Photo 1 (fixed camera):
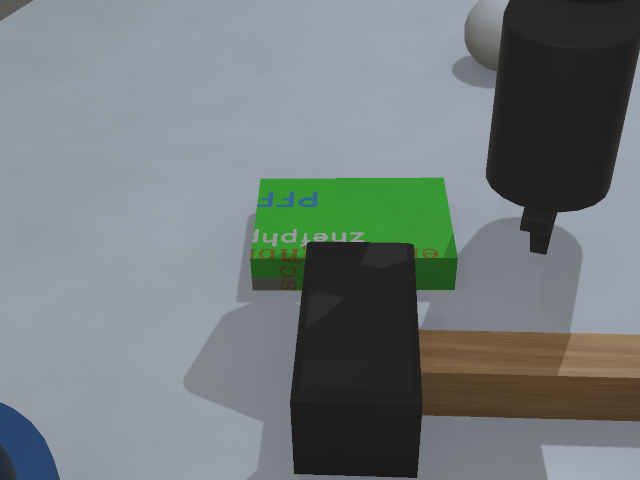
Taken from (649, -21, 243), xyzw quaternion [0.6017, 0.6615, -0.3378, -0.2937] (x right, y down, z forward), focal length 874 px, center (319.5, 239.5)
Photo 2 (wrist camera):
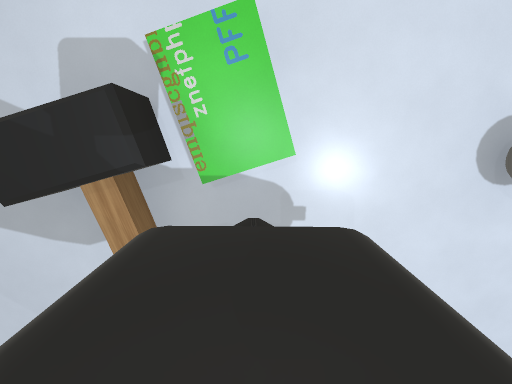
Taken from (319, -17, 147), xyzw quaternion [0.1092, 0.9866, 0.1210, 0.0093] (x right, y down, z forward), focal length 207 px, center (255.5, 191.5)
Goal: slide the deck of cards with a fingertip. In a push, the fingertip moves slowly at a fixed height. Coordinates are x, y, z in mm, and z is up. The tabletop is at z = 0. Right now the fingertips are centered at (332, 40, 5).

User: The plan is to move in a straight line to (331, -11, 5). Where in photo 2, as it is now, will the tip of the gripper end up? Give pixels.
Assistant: (238, 152)

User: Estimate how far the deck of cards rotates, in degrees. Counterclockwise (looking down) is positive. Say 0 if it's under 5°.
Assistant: 0
